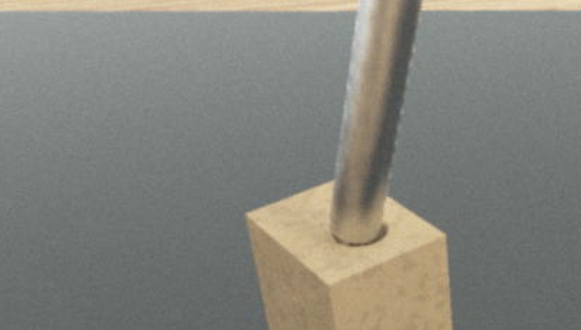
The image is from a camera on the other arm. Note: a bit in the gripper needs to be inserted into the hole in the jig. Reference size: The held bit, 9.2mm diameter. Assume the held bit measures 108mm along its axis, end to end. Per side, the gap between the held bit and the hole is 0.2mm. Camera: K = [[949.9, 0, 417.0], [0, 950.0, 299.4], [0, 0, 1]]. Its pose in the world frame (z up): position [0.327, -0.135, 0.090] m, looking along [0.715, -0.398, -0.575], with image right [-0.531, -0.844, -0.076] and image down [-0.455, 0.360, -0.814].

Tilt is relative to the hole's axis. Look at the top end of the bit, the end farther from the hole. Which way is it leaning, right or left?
Right

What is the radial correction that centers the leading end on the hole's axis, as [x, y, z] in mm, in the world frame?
[0.8, -1.6, 0.0]

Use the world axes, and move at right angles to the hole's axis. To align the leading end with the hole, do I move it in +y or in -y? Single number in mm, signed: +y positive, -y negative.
-2

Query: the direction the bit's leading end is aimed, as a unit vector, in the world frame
[0.25, 0.13, -0.96]

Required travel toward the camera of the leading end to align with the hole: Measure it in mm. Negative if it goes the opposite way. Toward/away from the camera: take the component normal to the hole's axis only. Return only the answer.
-1

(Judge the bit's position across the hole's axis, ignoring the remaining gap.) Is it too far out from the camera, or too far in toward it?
Too far in toward the camera, 1 mm.

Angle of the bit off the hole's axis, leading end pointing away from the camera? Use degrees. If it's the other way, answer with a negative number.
10.1

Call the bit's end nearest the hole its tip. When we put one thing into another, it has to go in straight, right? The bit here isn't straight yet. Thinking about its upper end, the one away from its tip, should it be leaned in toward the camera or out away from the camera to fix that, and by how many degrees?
Out away from the camera, 10.1 degrees.
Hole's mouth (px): (360, 231)
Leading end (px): (353, 230)
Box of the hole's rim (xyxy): [333, 217, 386, 245]
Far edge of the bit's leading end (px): (352, 216)
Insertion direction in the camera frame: [0.08, 0.81, 0.58]
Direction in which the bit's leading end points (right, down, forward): [-0.17, 0.71, 0.68]
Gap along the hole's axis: 1 mm
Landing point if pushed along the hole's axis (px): (354, 235)
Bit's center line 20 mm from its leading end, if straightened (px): (339, 126)
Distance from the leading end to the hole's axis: 2 mm
